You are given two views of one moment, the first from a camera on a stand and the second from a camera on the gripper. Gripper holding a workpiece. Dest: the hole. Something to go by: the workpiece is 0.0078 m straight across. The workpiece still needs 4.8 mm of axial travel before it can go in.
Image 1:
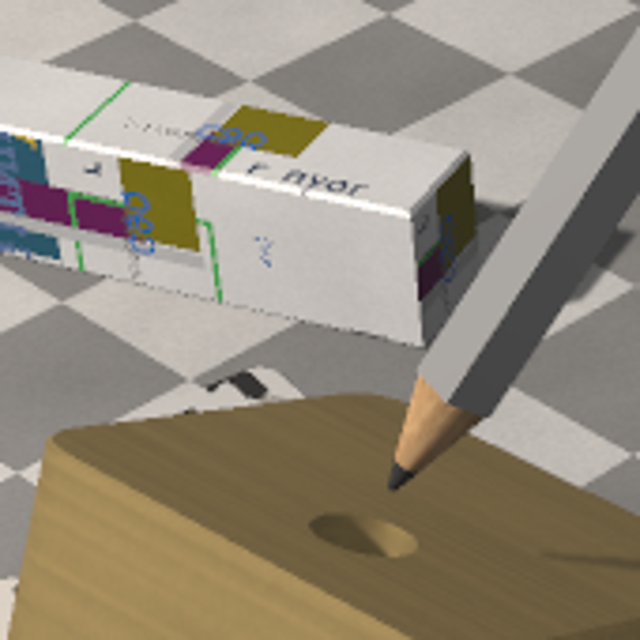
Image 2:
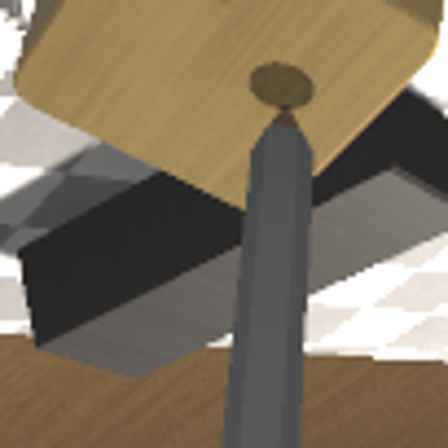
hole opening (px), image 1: [363, 535]
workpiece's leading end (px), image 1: [391, 488]
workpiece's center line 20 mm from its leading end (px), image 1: [519, 292]
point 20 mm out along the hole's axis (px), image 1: [416, 298]
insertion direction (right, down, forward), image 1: [-0.25, 0.93, 0.27]
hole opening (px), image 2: [281, 86]
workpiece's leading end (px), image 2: [286, 107]
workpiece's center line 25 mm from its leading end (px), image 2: [278, 214]
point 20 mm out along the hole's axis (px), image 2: [256, 207]
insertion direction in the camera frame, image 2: [0.15, -0.89, 0.44]
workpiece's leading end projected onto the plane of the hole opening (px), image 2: [291, 79]
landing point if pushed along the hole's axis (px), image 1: [378, 545]
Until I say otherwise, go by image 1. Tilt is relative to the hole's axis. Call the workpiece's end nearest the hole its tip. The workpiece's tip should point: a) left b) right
b
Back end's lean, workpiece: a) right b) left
a
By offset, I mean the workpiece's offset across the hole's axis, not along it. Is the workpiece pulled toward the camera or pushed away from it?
pulled
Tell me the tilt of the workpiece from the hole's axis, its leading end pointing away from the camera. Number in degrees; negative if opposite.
10
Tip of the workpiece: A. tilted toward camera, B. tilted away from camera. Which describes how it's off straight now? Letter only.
B
